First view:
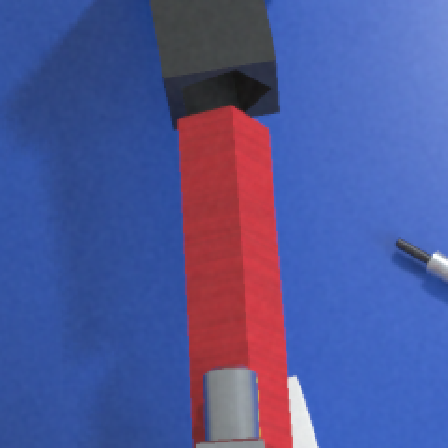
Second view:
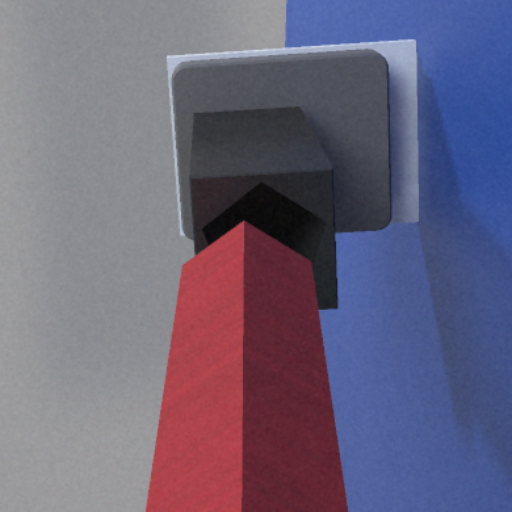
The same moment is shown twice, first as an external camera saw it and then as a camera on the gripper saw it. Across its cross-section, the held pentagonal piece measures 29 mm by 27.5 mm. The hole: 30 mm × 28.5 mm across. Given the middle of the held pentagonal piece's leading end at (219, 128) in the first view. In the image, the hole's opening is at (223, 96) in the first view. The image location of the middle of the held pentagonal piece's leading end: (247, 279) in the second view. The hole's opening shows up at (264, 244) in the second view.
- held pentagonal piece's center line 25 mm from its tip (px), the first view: (224, 198)
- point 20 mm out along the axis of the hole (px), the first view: (233, 150)
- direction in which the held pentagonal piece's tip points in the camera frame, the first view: [-0.09, -0.87, 0.48]
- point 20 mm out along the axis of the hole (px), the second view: (270, 274)
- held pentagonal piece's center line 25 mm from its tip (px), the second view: (247, 337)
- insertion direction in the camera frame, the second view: [0.04, -0.22, 0.98]
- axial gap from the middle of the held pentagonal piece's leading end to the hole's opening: 14.5 mm
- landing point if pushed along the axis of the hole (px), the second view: (244, 257)
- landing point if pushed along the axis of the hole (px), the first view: (212, 89)
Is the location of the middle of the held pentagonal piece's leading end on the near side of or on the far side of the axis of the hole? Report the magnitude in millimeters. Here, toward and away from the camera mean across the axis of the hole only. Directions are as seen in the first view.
5.1 mm to the near side
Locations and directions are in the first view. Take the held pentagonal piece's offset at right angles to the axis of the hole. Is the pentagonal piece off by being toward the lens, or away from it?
Toward the lens, 5.1 mm.
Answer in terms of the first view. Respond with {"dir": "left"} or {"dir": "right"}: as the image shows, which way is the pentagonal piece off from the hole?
{"dir": "left"}
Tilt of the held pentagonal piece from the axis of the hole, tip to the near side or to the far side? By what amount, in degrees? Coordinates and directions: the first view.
3° to the far side
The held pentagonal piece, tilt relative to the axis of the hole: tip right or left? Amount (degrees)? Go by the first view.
6° right
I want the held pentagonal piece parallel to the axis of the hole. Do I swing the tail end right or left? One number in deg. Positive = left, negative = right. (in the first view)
-6
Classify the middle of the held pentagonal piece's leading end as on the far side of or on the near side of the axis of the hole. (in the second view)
far side
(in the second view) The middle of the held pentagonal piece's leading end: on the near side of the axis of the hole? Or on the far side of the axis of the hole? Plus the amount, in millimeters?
2.6 mm to the far side
